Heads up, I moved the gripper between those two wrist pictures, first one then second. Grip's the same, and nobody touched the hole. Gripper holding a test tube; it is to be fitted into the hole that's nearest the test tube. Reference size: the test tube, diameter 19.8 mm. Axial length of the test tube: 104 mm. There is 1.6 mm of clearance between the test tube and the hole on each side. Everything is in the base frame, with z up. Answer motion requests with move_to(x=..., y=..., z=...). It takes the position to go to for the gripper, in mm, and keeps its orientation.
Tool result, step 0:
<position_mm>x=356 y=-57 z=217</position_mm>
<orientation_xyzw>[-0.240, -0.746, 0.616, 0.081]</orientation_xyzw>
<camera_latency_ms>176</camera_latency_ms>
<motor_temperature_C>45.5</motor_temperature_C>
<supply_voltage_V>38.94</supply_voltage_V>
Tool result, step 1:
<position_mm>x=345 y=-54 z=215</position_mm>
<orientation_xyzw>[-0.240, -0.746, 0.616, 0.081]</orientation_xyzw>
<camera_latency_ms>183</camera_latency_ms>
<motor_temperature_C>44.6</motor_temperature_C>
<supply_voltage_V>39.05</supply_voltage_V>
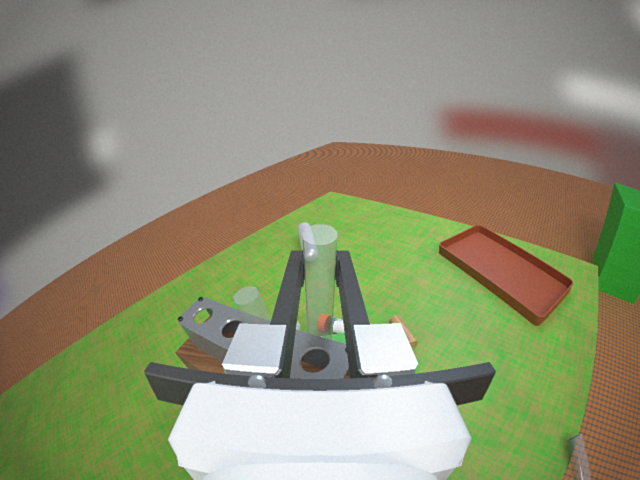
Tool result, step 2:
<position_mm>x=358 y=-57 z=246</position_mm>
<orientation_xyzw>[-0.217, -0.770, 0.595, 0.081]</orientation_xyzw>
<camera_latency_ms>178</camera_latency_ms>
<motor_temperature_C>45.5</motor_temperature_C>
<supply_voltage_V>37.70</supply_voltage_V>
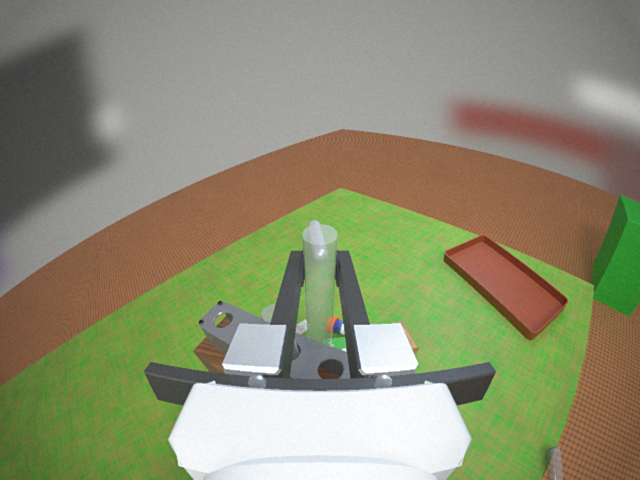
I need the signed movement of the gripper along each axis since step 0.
x=2 y=0 z=29
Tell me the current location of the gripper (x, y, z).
x=358 y=-57 z=246
